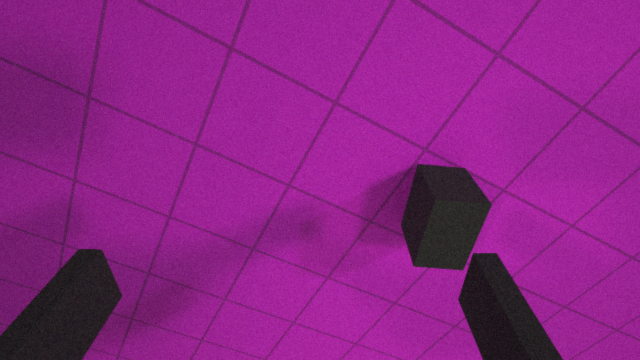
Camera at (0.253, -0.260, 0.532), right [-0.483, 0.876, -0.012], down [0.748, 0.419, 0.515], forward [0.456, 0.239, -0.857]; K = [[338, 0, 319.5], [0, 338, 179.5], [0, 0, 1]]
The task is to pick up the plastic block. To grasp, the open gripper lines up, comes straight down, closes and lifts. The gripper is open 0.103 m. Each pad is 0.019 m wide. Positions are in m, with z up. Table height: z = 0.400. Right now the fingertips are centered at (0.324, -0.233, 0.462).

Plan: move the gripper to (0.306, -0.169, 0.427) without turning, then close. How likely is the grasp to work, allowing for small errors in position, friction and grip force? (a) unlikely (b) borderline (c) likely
b

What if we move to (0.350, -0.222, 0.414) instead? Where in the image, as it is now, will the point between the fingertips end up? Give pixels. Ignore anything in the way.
(293, 239)

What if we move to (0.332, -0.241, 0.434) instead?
(264, 225)

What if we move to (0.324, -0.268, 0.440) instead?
(196, 186)

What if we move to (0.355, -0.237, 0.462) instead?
(233, 328)

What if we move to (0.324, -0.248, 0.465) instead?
(235, 263)

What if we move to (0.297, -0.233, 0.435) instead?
(332, 160)

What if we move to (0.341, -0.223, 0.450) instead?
(292, 290)
